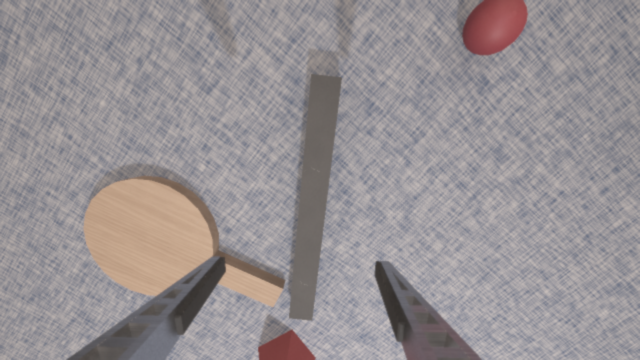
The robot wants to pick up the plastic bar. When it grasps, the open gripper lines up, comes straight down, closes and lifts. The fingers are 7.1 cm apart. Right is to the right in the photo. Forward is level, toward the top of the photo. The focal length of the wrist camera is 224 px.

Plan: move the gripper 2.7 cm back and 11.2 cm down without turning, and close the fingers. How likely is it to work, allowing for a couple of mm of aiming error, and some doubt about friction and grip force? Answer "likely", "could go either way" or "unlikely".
likely
